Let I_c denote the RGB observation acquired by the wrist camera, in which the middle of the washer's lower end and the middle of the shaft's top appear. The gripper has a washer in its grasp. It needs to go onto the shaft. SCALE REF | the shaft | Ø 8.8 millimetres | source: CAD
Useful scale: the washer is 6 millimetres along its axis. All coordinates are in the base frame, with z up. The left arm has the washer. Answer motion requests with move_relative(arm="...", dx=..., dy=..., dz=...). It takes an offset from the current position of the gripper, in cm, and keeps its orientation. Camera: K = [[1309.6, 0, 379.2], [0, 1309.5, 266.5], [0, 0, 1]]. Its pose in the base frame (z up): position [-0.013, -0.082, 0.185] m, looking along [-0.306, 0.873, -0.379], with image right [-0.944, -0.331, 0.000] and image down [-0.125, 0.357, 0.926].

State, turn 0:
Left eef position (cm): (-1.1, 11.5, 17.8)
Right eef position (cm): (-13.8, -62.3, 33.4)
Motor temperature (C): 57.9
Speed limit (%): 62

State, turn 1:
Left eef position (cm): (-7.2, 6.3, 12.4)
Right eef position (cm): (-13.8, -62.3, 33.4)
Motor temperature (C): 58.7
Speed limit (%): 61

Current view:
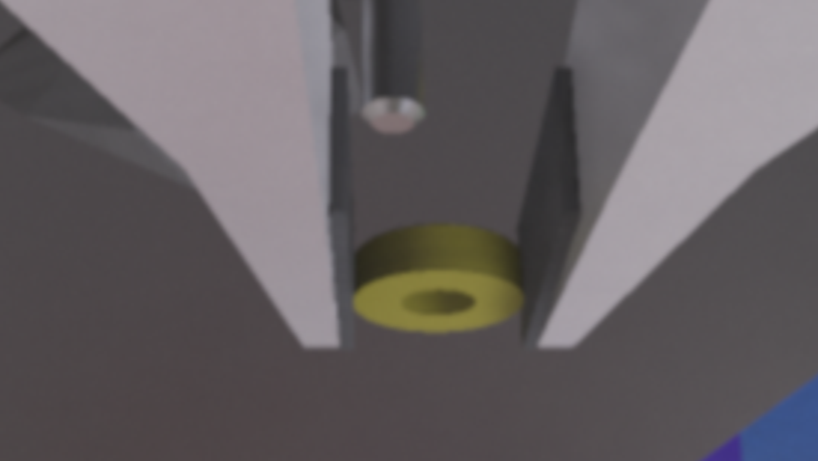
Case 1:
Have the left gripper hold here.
move_relative(arm="left", dx=0.0, dy=0.0, dz=0.0)
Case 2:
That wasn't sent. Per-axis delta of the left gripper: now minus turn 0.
(-6.1, -5.2, -5.4)
